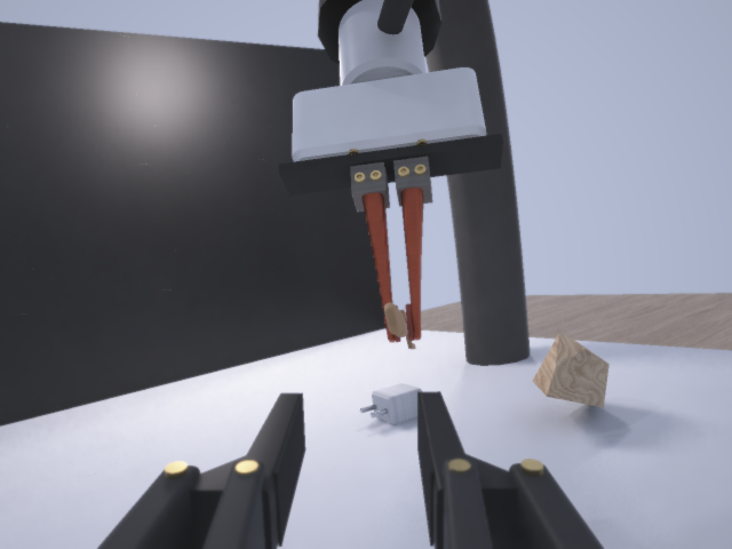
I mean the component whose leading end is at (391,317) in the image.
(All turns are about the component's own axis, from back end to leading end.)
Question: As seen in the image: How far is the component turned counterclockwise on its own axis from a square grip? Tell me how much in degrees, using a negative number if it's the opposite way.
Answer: 8
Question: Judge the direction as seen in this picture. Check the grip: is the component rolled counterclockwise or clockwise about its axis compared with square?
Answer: Counterclockwise
